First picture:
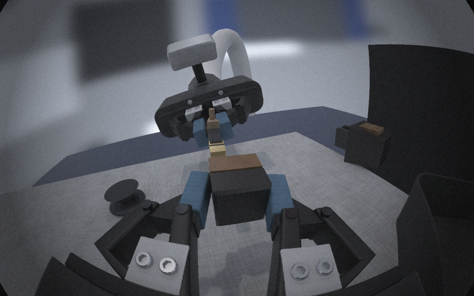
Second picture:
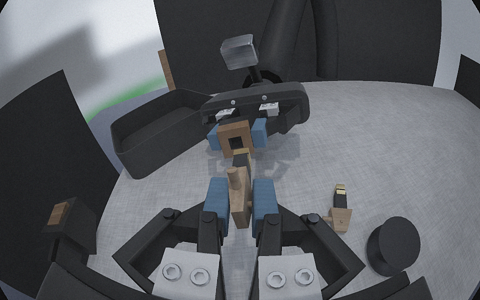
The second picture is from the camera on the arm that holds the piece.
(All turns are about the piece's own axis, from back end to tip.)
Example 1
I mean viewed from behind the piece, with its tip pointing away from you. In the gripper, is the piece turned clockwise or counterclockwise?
counterclockwise
